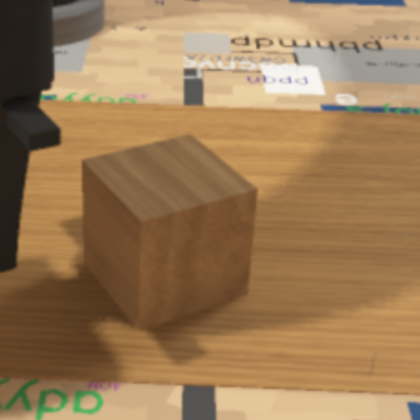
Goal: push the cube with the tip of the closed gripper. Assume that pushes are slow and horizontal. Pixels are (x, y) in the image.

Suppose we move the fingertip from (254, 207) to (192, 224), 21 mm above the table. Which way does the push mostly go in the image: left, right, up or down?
left

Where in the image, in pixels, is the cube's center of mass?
(165, 228)

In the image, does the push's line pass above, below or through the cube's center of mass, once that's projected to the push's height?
Through it

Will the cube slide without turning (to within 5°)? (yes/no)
yes
